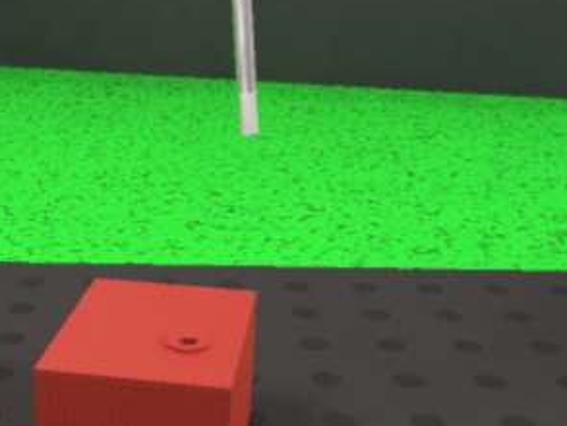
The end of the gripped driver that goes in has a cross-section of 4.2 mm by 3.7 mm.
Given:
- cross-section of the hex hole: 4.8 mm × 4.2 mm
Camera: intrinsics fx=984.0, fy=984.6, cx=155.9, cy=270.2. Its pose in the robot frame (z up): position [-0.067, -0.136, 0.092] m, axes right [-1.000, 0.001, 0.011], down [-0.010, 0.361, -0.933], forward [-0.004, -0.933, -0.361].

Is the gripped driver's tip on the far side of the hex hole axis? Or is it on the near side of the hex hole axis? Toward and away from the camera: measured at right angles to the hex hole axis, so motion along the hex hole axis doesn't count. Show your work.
Leading end at [249, 134], hex hole at [187, 339]
Gap along the axis ≈ 41.7 mm
Pushed straight in, it lands at [241, 300]
Its miss has a component of 41.6 px to the far side
Scale that way ≈ 1.71 px/mm
Offset = 41.6 / 1.71 = 24.3 mm
Final answer: far side
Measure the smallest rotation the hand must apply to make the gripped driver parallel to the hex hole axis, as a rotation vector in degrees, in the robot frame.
[-4, -5, 0]
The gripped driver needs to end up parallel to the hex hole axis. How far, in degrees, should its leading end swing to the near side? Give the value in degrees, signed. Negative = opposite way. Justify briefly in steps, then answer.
If it were straight, the gripped driver would be seen about 77° from end-on
It's seen about 80° from end-on
Its back end leans 80 - 77 = 3° to the far side, so its leading end points to the near side
Final answer: -3
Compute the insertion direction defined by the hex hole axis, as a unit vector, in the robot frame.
[0.00, 0.00, -1.00]
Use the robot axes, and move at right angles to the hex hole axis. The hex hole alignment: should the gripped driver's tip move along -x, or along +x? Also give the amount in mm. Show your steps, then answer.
Move right ≈ -12.4 mm, along [-1.00, 0.07, 0.00]
Move to the far side ≈ -24.3 mm, along [-0.07, -1.00, 0.00]
x: -12.4 × -1.0 + -24.3 × -0.07 = 14.1 mm
Final answer: 14.1 mm +x
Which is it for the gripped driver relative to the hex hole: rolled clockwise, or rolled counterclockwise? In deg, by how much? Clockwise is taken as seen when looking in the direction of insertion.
Can't tell exactly from this view: probably between 7° clockwise and 42° counterclockwise. A closer look or another angle would help.
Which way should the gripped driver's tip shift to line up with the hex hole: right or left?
left
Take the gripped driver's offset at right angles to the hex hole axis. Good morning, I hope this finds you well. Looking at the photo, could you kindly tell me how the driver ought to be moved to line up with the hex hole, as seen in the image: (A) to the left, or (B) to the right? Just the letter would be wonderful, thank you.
A
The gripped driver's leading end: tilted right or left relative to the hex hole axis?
right
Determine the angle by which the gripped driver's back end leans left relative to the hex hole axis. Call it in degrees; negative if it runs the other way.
6
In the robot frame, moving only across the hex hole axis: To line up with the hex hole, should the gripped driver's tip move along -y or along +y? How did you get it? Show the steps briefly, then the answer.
Move right ≈ -12.4 mm, along [-1.00, 0.07, 0.00]
Move to the far side ≈ -24.3 mm, along [-0.07, -1.00, 0.00]
y: -12.4 × 0.07 + -24.3 × -1.0 = 23.4 mm
Final answer: +y
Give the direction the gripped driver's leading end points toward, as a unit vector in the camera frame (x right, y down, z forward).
[0.08, 0.95, 0.29]
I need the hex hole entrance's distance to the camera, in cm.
22.3 cm
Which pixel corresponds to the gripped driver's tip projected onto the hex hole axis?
[192, 159]
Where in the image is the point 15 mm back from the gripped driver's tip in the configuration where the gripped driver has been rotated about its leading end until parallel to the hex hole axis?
[252, 70]
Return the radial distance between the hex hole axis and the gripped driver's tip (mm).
27.3
